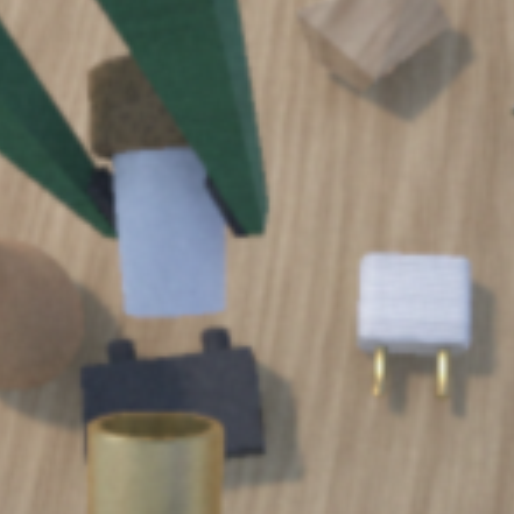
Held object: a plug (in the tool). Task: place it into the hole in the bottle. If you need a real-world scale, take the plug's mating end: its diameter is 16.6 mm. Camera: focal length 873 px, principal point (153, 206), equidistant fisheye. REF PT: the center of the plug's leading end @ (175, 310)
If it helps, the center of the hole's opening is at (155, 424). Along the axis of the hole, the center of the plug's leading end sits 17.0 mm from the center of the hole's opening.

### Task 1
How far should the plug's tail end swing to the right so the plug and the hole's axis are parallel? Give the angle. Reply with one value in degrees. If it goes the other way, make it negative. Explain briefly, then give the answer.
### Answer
Tip at (175, 310)
20 mm back along its center line: (169, 176)
If it were straight, that would be at (176, 176)
The difference has a component of 7.5 px to the left
At about 6.73 px/mm, that's 7.5 / 6.73 = 1.1 mm
Its tail end leans asin(1.1 / 20) = 3° that way, so its tip points to the right
So: 3

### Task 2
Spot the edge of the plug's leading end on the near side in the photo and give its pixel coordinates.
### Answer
(176, 315)

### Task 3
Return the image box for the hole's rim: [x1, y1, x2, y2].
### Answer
[98, 413, 212, 437]

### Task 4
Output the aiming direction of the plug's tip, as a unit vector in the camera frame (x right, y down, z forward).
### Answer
[0.05, 1.00, -0.03]

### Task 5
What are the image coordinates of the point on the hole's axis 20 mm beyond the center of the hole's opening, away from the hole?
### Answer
(157, 291)

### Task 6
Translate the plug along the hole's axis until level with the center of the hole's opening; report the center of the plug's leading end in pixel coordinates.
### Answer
(174, 422)
